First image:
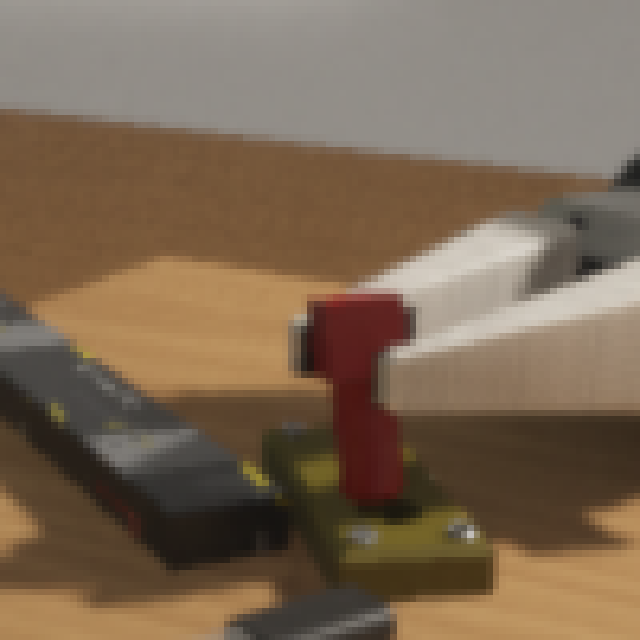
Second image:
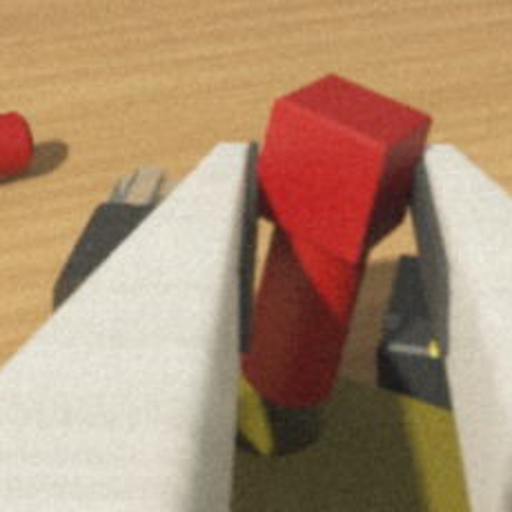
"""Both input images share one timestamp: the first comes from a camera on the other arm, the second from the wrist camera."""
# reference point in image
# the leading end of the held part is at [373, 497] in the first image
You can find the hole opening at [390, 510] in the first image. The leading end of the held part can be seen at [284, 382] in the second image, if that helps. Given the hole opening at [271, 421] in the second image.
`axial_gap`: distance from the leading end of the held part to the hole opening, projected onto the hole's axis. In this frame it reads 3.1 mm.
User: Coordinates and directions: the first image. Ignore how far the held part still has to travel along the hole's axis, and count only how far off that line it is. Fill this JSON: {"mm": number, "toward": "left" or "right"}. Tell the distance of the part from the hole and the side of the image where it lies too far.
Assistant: {"mm": 3, "toward": "left"}
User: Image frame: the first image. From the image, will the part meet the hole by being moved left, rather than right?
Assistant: No
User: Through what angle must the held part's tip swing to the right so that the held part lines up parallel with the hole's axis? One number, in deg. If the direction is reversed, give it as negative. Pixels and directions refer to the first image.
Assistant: -9
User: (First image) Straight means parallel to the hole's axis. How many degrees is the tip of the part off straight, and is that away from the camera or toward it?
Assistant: 10°, toward the camera
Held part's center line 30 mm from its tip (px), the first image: [357, 338]
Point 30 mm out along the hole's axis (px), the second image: [270, 194]
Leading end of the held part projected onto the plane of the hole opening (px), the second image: [284, 405]
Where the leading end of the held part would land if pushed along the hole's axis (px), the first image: [372, 512]
